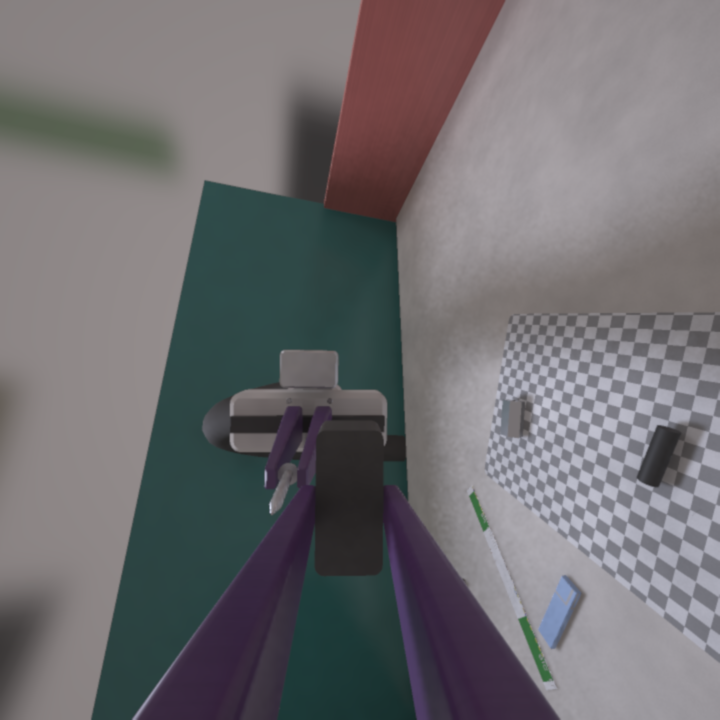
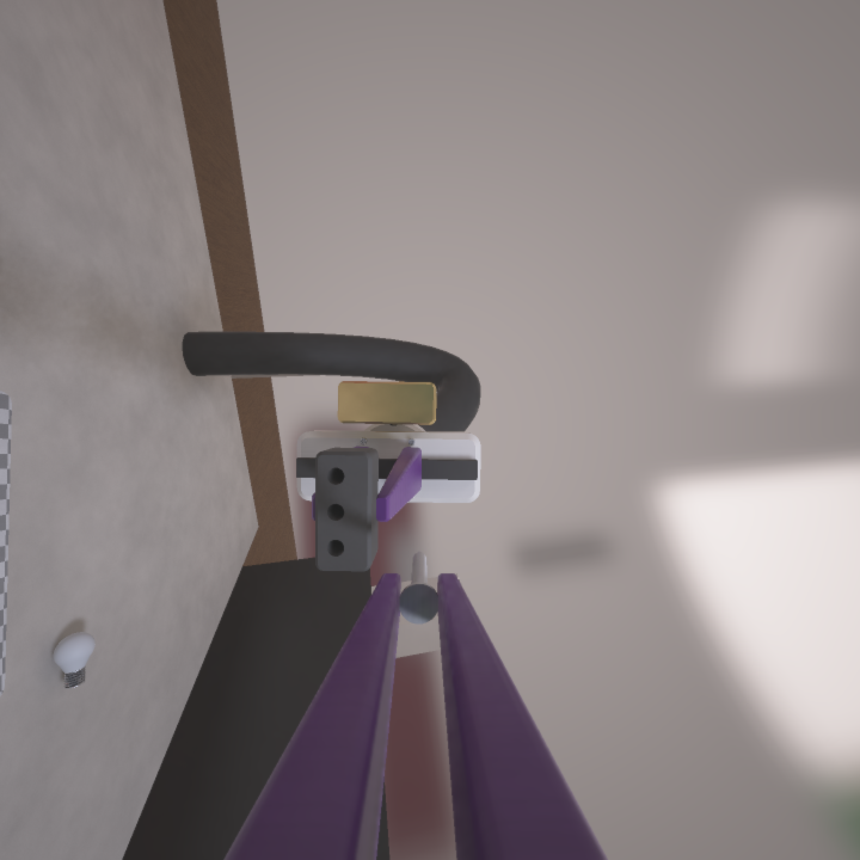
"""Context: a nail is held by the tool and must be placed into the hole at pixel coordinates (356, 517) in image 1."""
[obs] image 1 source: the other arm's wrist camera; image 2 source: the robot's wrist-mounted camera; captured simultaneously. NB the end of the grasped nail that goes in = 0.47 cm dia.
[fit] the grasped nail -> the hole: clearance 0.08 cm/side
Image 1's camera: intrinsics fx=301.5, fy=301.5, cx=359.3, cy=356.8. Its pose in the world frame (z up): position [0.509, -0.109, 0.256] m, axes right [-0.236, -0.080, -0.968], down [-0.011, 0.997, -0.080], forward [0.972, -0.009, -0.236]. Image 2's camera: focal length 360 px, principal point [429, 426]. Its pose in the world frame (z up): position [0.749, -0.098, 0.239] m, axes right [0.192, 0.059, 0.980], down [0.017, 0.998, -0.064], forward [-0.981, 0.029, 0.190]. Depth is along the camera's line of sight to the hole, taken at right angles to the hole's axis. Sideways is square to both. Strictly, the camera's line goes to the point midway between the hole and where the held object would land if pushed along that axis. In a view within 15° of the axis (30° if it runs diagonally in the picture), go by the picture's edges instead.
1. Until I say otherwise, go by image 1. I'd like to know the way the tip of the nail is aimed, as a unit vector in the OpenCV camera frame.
[0.07, 0.02, -1.00]
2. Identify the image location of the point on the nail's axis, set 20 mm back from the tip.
[282, 489]
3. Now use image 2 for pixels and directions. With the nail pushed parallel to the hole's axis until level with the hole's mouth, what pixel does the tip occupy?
[419, 549]
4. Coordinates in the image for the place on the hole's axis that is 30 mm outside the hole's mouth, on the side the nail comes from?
[306, 587]
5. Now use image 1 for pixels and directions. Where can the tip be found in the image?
[271, 514]
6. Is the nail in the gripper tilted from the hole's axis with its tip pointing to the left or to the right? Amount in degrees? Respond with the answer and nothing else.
2 deg right
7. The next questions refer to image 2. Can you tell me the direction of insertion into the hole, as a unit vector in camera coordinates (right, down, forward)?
[0.01, -0.03, 1.00]
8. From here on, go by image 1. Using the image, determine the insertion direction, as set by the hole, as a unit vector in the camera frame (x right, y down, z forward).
[0.03, -0.01, -1.00]
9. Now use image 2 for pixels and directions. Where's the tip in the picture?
[419, 551]
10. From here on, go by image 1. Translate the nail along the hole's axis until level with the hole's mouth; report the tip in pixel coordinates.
[269, 518]
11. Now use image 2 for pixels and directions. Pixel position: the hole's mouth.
[335, 548]
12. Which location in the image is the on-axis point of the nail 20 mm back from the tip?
[419, 575]
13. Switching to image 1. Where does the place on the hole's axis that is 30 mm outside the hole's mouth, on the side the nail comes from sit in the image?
[354, 483]
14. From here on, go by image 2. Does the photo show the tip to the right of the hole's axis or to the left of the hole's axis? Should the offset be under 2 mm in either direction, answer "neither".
Right
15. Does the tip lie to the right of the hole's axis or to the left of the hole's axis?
Right
